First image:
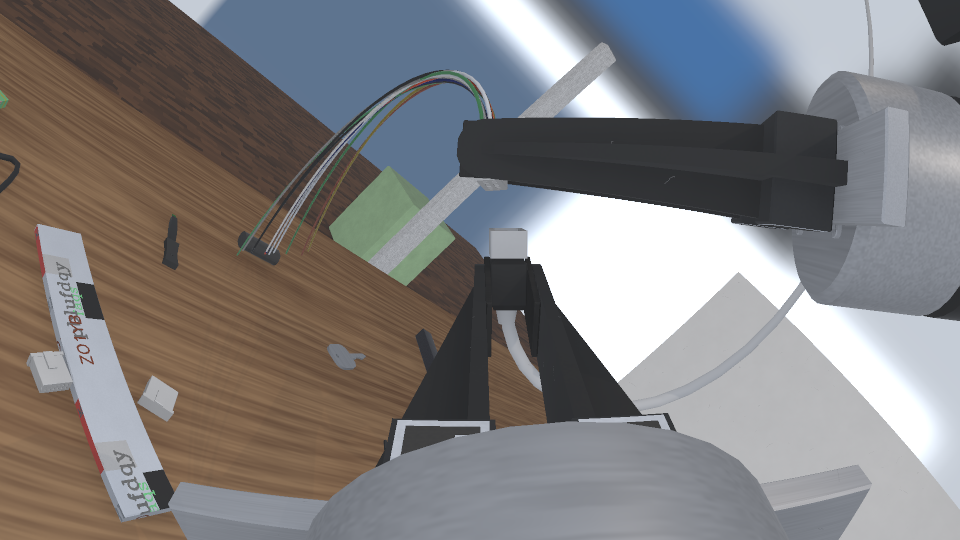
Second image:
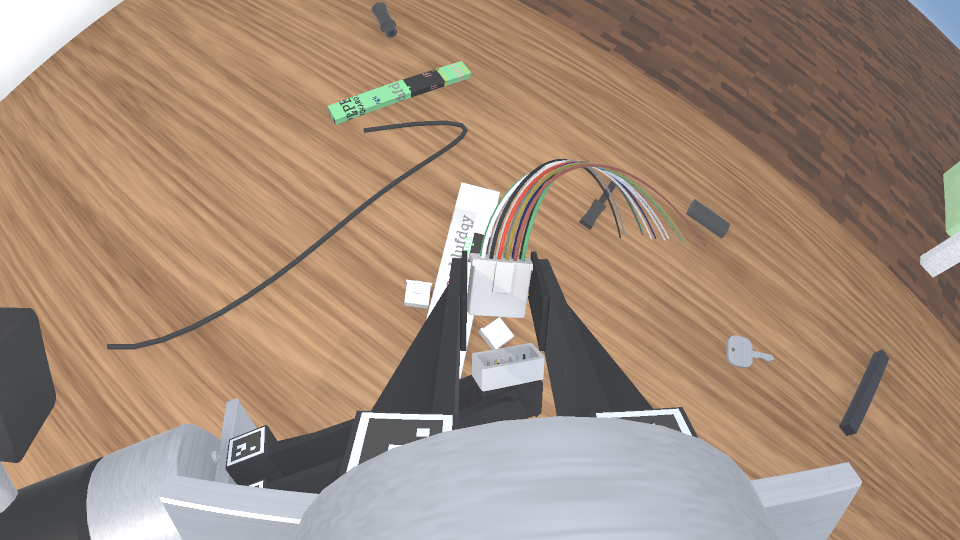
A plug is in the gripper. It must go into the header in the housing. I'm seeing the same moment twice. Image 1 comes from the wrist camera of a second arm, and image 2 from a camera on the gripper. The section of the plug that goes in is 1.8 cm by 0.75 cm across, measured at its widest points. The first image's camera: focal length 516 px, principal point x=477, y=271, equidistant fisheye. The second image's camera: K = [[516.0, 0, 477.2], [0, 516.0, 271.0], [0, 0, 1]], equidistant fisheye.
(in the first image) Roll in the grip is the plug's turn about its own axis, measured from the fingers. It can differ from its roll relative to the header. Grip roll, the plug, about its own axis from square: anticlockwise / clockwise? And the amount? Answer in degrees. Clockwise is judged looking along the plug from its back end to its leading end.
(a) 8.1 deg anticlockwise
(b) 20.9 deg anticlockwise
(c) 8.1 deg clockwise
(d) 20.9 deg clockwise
a
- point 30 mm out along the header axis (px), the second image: x=509, y=267
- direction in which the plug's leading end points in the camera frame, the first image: [0.04, 1.00, -0.03]
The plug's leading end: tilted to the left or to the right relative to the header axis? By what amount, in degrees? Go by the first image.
right, 2.8 deg
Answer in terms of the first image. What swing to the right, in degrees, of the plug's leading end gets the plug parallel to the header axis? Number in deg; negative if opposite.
-2.8
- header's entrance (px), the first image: x=507, y=229
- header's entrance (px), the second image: x=508, y=355
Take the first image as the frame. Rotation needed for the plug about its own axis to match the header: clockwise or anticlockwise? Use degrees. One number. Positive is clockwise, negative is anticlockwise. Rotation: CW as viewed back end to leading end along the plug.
-10.2
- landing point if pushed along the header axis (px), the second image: x=494, y=350
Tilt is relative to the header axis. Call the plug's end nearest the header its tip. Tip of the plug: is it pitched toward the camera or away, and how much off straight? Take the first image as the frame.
Toward, 8.9°
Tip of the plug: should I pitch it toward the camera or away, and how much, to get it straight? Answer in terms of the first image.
Away, 8.9°
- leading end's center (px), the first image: x=492, y=185
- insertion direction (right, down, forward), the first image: [0.00, 0.99, 0.12]
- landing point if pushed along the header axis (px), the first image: x=492, y=229
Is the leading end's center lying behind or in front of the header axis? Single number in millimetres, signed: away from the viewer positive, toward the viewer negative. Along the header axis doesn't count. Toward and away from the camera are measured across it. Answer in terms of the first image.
-3.1
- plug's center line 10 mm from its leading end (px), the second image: x=498, y=282
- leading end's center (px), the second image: x=494, y=312
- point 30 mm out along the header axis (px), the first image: x=507, y=134
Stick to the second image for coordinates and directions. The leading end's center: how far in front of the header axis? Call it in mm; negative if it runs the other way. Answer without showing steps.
-3.3
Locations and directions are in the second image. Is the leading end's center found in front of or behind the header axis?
behind
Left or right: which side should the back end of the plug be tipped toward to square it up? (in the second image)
Left
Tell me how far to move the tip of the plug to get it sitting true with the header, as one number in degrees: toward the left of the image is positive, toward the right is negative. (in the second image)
-7.4°
